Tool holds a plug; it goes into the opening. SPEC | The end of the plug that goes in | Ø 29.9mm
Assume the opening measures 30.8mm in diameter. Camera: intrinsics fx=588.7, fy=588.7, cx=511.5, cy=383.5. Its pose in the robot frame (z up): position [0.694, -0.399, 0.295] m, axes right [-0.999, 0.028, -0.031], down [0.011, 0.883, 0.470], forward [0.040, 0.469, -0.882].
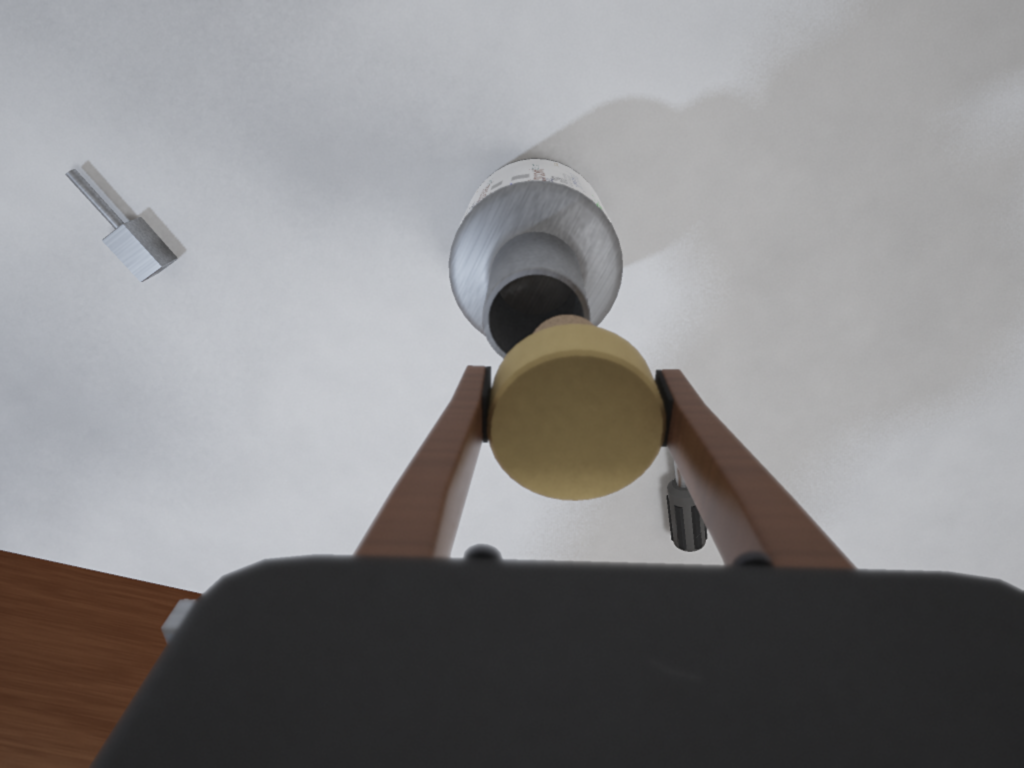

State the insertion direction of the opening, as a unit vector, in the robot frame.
[0.00, 0.00, -1.00]
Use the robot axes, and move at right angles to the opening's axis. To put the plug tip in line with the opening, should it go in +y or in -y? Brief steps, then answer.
Move right ≈ -8.7 mm, along [-1.00, -0.07, 0.00]
Move away from the camera ≈ -4.4 mm, along [-0.07, 1.00, 0.00]
y: -8.7 × -0.07 + -4.4 × 1.0 = -3.8 mm
So: -y
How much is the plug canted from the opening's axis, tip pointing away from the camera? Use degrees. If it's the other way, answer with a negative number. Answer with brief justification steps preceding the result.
Tip at [566, 350]
30 mm back along its center line: [572, 399]
If it were straight, that would be at [572, 399]
The difference has a component of 0.0 px towards the camera
At about 3.38 px/mm, that's 0.0 / 3.38 = 0.0 mm
Its rear end leans asin(0.0 / 30) = 0° that way
So: 0
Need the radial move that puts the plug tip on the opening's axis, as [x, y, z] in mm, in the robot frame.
[9.0, -3.8, 0.0]
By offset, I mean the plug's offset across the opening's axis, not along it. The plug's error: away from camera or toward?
Away from the camera.
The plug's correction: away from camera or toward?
Toward the camera.
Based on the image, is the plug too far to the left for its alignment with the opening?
No
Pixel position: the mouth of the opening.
[536, 320]
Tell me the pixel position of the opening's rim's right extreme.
[584, 317]
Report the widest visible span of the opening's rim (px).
96 px
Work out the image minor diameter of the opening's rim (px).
89 px
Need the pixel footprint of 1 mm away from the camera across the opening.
2.9
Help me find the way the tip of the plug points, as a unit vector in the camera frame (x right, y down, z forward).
[0.03, -0.47, 0.88]
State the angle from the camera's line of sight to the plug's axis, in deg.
25 degrees
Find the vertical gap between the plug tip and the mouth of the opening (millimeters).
14.5 mm
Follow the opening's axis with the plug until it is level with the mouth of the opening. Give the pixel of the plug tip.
[563, 331]
